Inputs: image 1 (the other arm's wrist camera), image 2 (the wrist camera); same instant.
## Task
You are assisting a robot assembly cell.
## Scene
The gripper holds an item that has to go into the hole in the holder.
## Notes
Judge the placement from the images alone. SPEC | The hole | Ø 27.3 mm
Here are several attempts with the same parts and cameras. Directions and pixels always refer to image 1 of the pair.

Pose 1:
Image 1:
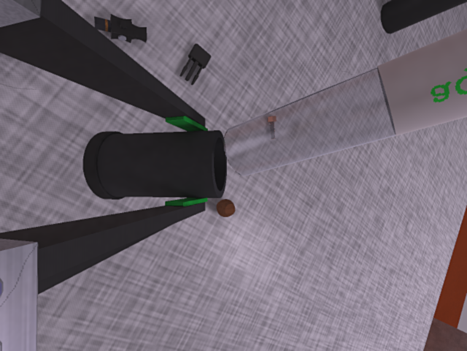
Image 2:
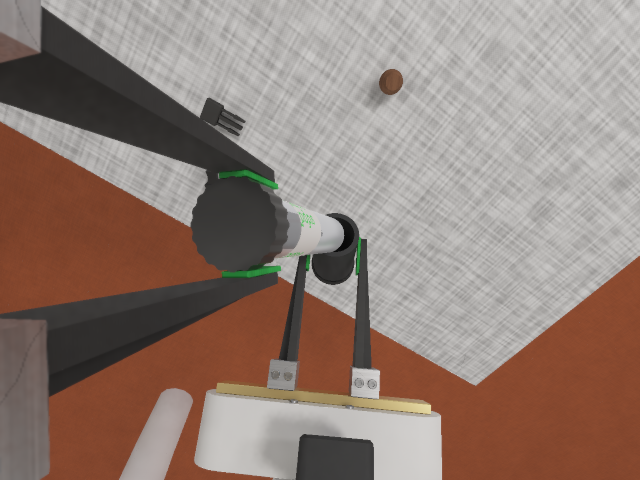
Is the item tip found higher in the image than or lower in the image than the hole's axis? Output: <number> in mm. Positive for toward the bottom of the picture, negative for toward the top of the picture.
-6.0
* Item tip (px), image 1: (237, 152)
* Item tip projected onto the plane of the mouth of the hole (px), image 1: (217, 152)

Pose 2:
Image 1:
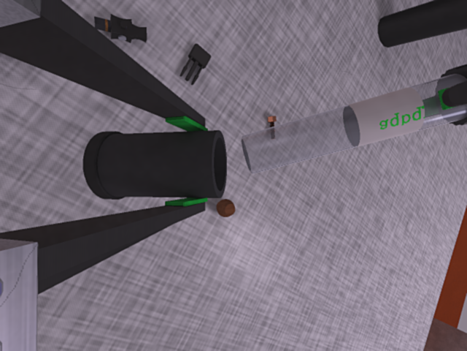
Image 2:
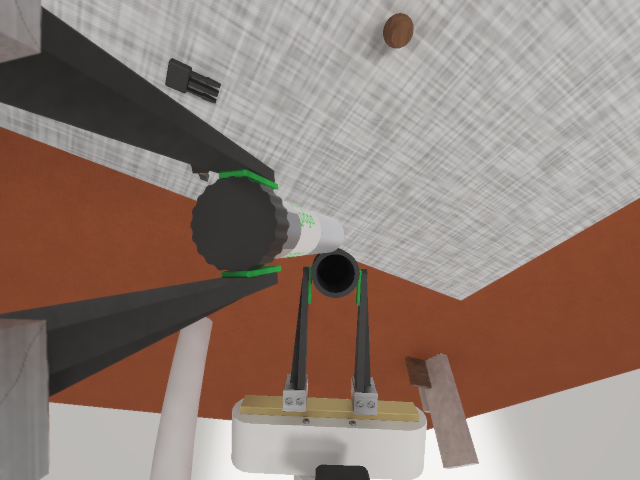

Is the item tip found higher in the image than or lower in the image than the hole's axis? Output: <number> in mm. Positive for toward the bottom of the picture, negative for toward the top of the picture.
-4.8
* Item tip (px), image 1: (246, 155)
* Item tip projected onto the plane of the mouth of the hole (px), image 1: (230, 155)

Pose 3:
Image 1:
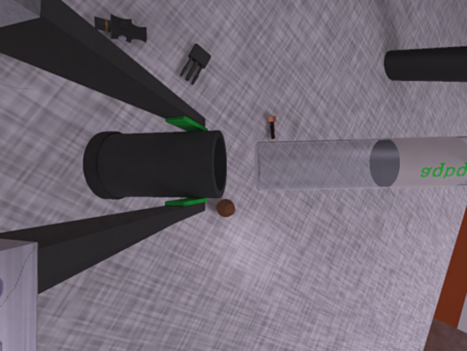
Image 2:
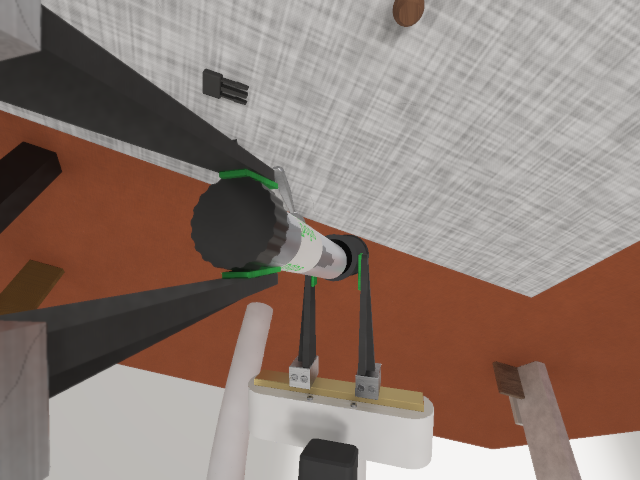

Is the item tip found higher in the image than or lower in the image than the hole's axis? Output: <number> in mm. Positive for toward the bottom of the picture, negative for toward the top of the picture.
+1.1
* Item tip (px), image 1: (255, 166)
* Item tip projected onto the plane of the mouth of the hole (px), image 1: (219, 166)

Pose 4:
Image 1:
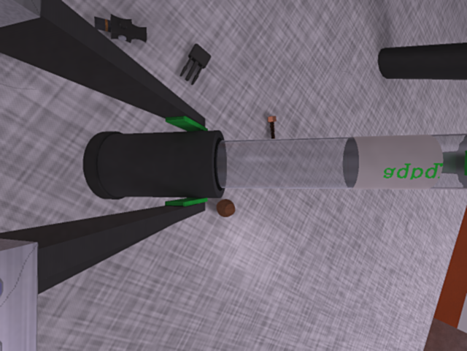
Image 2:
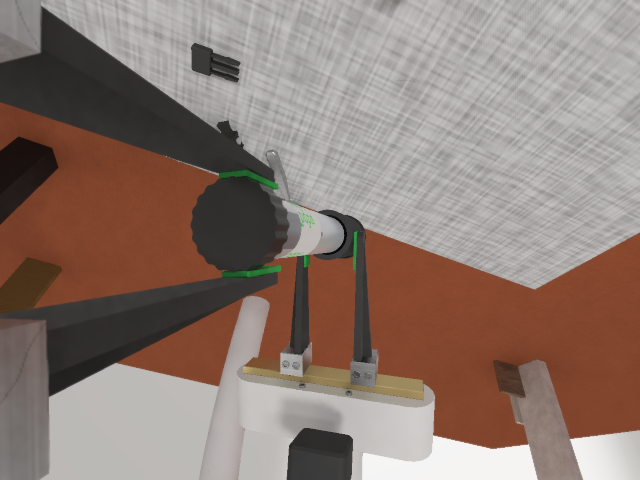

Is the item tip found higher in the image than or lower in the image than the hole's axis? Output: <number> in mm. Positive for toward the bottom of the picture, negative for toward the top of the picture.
0.0
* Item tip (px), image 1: (220, 164)
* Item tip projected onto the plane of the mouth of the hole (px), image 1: (220, 164)

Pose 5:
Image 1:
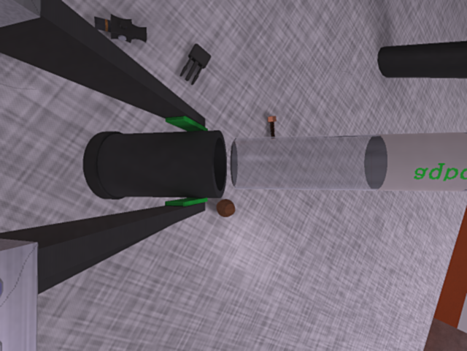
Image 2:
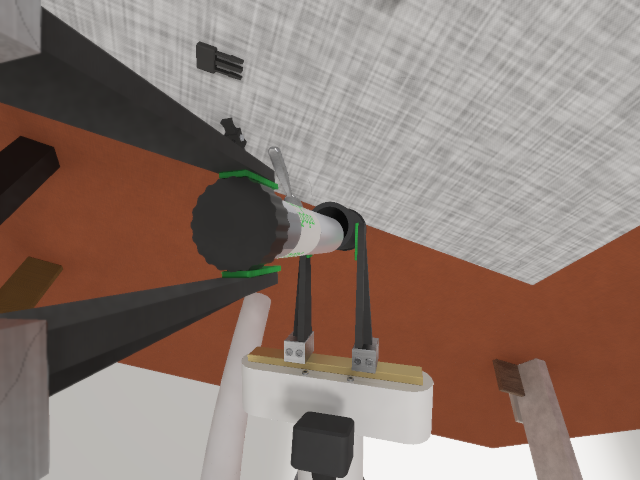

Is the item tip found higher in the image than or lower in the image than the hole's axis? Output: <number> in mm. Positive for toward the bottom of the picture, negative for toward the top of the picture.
-0.3
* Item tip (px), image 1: (234, 163)
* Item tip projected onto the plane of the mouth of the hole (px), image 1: (217, 163)
